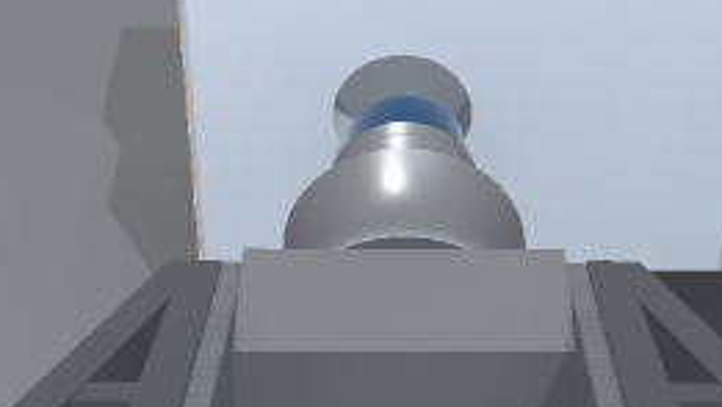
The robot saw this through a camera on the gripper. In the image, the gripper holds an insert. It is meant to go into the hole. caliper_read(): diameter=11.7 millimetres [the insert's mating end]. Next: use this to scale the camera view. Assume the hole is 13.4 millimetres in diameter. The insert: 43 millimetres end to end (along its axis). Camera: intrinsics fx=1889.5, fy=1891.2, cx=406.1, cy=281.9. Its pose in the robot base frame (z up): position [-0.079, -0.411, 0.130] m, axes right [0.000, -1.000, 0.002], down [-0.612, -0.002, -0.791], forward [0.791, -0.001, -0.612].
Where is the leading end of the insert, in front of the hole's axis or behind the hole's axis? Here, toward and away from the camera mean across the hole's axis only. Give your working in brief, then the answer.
Tip at (404, 144), hole at (402, 115)
Gap along the axis ≈ 1.7 mm
Pushed straight in, it lands at (404, 134)
Its miss has a component of 19.4 px away from the viewer
Scale that way ≈ 8.73 px/mm
Offset = 19.4 / 8.73 = 2.2 mm
Final answer: Behind

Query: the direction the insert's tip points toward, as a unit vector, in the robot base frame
[1.00, 0.00, 0.00]

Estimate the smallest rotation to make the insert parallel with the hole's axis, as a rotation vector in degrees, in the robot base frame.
[0, 0, 0]

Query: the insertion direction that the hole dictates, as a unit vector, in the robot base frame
[1.00, 0.00, 0.00]

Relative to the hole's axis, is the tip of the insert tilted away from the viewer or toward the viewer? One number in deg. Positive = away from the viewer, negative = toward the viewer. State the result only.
0

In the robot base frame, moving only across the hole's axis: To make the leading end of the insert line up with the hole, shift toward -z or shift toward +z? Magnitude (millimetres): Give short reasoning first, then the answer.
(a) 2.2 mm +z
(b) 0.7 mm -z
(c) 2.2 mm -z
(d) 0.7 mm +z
Move to the right ≈ -0.2 mm, along [0.00, -1.00, 0.00]
Move away from the viewer ≈ -2.2 mm, along [0.00, 0.00, -1.00]
z: -0.2 × 0.0 + -2.2 × -1.0 = 2.2 mm
Final answer: a

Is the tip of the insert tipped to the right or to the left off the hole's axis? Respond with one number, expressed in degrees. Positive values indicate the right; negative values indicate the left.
0

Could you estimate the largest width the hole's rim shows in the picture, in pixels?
139 px

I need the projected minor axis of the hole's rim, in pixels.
117 px

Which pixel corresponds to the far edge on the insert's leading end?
(404, 192)

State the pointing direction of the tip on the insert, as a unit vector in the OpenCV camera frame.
[0.00, -0.61, 0.79]

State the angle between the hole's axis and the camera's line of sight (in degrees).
33°
